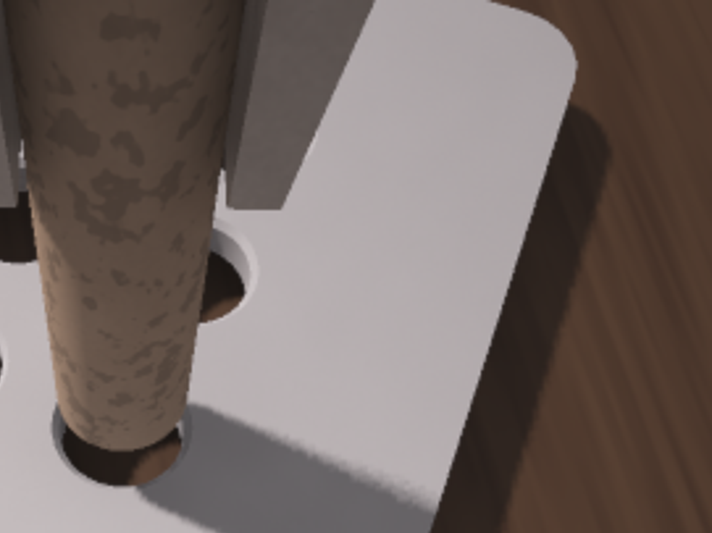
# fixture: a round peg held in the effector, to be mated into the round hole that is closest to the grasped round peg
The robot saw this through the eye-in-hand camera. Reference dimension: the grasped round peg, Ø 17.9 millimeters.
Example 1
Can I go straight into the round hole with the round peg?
Yes. It's lined up and straight, so slide it straight in.
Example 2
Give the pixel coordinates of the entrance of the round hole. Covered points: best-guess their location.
(121, 425)
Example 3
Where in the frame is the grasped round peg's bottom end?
(122, 391)
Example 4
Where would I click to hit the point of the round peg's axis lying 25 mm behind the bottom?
(122, 262)
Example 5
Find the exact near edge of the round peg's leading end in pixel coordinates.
(121, 450)
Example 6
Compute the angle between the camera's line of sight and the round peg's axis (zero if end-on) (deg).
32
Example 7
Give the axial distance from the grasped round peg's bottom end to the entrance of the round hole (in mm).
10.1
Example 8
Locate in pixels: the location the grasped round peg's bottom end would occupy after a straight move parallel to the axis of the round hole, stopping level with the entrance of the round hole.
(121, 428)
